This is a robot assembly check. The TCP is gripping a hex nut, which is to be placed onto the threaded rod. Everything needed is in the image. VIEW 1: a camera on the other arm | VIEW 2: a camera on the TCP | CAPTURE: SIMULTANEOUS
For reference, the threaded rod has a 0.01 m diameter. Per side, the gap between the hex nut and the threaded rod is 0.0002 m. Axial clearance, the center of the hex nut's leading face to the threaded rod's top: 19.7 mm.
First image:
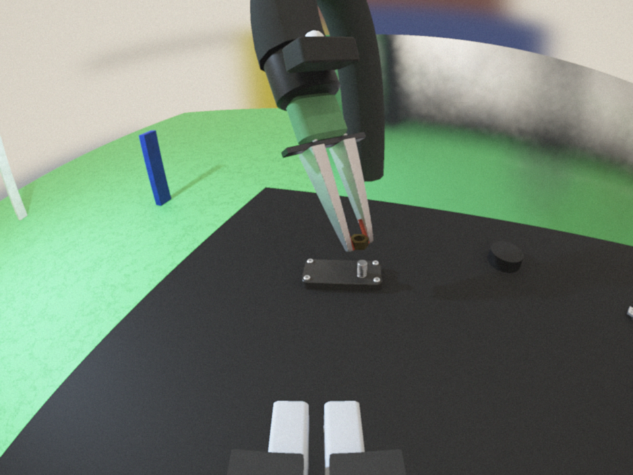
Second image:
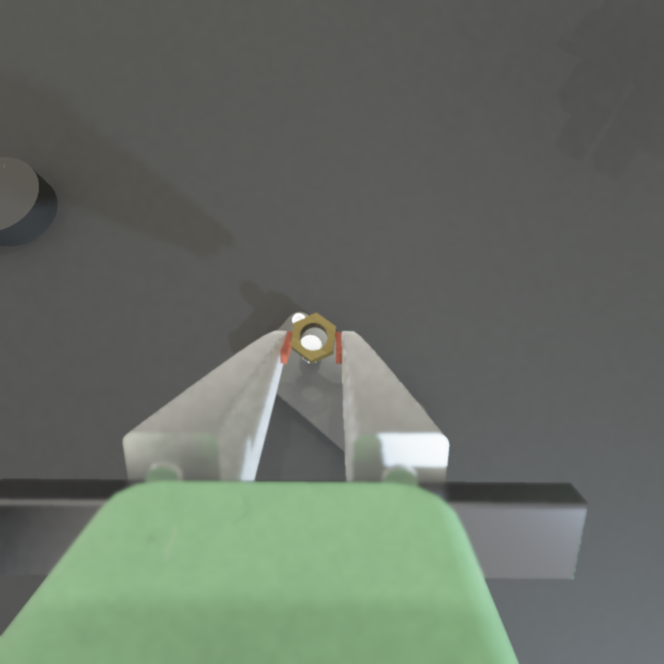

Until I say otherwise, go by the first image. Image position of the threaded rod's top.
(362, 262)
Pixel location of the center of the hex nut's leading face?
(359, 245)
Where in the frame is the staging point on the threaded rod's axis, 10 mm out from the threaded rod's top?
(362, 254)
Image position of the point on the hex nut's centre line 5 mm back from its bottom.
(359, 241)
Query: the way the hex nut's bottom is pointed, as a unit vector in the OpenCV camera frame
[0.06, 0.87, 0.50]
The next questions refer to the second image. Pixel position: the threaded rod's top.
(310, 345)
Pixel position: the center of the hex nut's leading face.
(314, 340)
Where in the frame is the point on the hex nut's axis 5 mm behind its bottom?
(313, 338)
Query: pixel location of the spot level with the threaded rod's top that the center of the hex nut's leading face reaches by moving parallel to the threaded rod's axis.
(316, 351)
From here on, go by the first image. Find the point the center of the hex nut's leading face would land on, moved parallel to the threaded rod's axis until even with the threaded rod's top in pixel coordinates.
(358, 262)
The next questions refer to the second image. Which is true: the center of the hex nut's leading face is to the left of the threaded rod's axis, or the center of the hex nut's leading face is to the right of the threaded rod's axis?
right
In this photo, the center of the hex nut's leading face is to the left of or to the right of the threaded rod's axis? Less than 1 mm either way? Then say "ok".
right
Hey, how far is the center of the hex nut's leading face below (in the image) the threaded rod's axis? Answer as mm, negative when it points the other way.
3.0
